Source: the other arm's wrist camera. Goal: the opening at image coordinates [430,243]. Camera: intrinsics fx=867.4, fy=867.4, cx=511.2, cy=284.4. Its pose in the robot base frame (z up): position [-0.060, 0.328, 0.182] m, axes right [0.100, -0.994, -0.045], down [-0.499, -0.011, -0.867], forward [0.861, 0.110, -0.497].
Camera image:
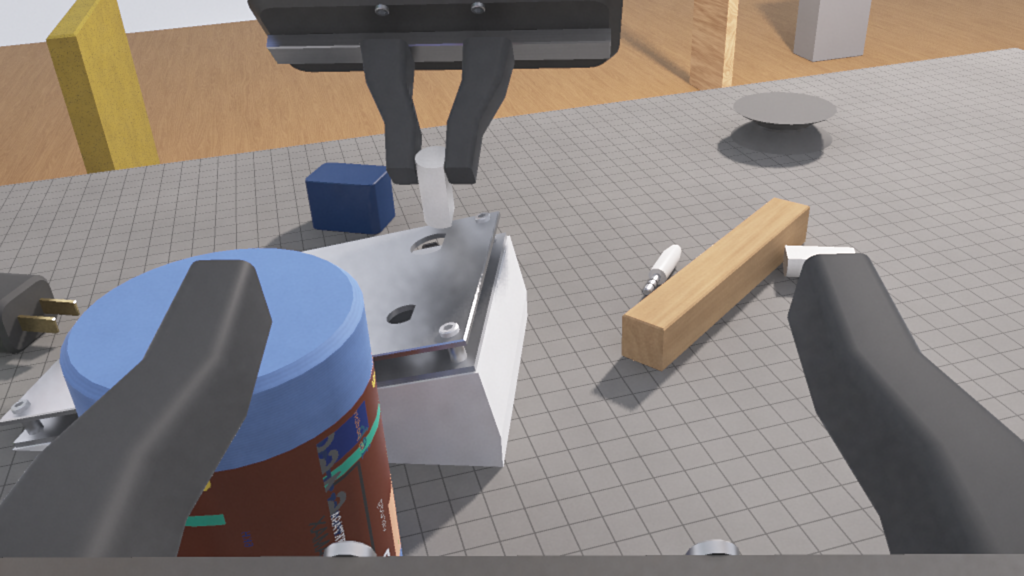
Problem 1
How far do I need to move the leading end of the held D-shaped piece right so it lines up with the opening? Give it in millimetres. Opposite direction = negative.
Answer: -7.3
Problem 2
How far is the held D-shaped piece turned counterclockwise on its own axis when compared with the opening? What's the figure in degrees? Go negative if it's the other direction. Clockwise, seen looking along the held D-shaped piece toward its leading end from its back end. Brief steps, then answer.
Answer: Across its leading end, its midline runs from [428, 216] to [456, 216]
Matched to the opening, that would run from [428, 216] to [456, 216]
So it's rolled about 0°
Answer: 0
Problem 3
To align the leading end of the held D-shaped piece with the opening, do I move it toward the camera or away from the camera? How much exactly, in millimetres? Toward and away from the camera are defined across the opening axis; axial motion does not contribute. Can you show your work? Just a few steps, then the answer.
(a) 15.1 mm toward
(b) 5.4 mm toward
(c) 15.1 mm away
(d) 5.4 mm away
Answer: Leading end at [442, 216], opening at [430, 243]
Gap along the axis ≈ 2.3 mm
Pushed straight in, it lands at [444, 222]
Its miss has a component of 15.9 px away from the camera
Scale that way ≈ 1.05 px/mm
Offset = 15.9 / 1.05 = 15.1 mm
Answer: a
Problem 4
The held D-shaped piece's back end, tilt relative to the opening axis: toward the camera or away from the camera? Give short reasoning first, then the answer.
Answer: If it were straight, the held D-shaped piece would be seen about 68° from end-on
It's seen about 52° from end-on
Its back end leans 68 - 52 = 16° toward the camera, so its leading end points away from the camera
Answer: Toward
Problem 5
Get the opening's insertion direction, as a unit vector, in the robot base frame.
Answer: [0.00, -0.22, -0.98]
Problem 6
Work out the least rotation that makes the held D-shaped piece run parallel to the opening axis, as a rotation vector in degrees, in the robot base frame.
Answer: [-13, 13, -3]
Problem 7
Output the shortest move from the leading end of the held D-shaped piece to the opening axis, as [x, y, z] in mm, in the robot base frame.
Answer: [-16.6, 2.2, -0.5]
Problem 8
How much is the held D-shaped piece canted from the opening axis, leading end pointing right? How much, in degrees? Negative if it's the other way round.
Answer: -8
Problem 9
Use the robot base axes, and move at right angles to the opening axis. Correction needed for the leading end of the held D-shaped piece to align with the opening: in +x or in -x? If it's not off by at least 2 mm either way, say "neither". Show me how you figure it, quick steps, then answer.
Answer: Move right ≈ -7.3 mm, along [0.31, -0.93, 0.21]
Move away from the camera ≈ -15.1 mm, along [0.95, 0.30, -0.07]
x: -7.3 × 0.31 + -15.1 × 0.95 = -16.6 mm
Answer: -x
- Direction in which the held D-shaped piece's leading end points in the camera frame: [0.05, 0.73, 0.68]
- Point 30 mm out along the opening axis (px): [403, 167]
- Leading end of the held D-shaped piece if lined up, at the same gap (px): [428, 238]
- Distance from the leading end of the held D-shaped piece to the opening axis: 16.8 mm
